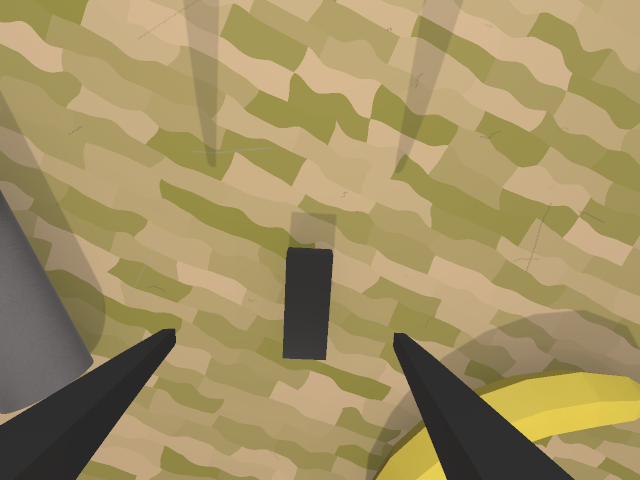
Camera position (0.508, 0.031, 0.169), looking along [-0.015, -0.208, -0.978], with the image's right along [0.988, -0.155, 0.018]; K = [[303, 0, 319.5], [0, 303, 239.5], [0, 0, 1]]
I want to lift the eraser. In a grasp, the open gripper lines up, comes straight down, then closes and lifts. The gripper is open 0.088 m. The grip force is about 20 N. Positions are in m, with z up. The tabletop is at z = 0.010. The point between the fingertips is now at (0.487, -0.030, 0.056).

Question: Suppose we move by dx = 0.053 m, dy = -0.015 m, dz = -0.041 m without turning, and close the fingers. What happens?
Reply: A finger hits the eraser on the way in.
